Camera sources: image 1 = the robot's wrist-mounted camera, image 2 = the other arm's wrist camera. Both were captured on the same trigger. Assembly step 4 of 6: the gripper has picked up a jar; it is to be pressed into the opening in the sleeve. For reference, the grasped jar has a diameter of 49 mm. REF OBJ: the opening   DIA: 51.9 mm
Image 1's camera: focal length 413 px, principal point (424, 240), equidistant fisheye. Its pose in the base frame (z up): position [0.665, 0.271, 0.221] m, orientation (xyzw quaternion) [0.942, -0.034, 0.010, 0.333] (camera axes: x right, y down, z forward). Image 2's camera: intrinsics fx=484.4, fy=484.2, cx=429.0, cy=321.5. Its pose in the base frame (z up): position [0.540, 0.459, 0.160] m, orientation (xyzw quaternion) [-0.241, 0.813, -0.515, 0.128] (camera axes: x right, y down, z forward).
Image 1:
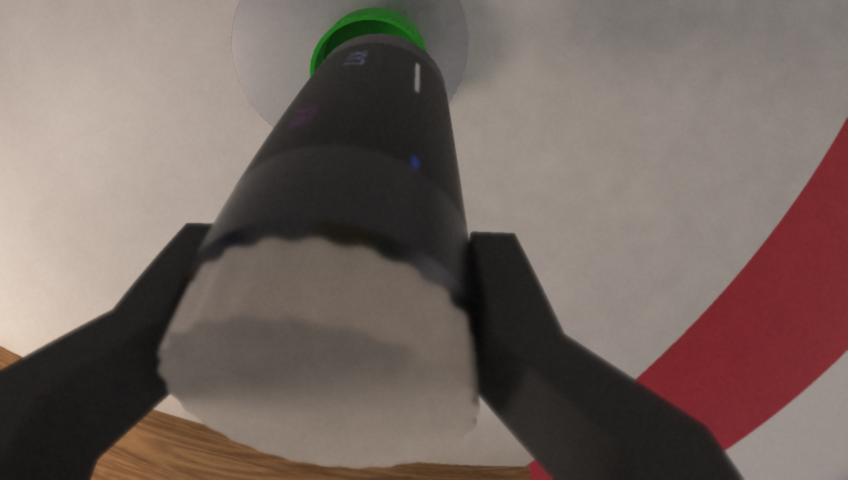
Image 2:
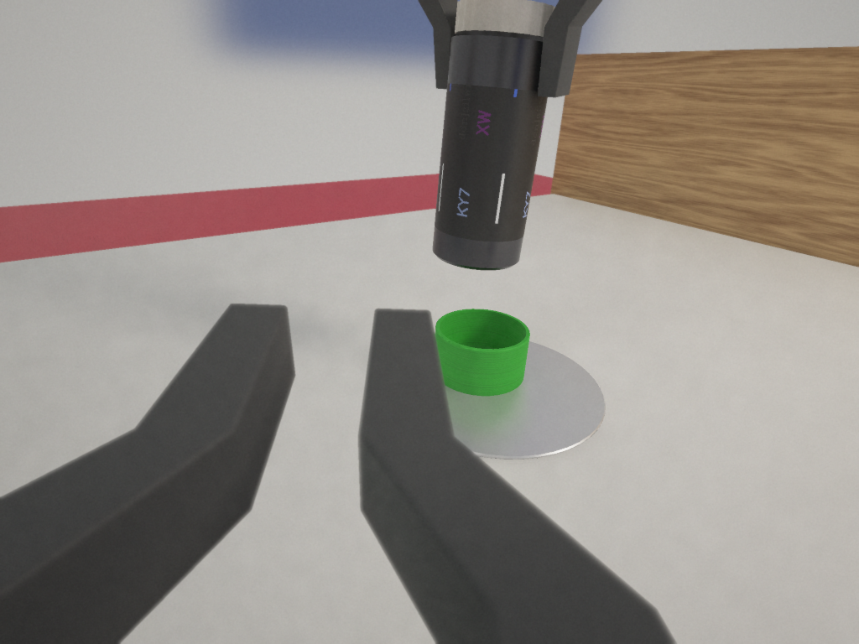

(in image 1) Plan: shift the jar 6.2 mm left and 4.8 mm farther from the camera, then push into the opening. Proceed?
Not yet. Swing the jar's rear end 2° closer to the camera, pivoting on its leading end. Then make that move, and push it straight in.
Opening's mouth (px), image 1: (369, 73)
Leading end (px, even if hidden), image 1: (379, 97)
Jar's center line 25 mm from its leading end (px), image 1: (372, 125)
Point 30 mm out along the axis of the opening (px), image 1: (363, 93)
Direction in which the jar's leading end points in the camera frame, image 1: [-0.01, -0.65, 0.76]
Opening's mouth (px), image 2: (482, 327)
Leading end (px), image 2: (475, 256)
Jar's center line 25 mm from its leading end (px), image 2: (481, 212)
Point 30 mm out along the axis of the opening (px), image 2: (487, 281)
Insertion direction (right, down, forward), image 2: [-0.04, 0.90, 0.44]
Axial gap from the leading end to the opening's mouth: 43.7 mm
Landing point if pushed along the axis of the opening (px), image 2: (469, 326)
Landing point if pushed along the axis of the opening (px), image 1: (384, 67)
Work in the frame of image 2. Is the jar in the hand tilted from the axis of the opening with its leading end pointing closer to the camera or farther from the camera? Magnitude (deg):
1° closer
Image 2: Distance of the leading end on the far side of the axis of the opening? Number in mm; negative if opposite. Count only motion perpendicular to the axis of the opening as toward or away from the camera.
0.7
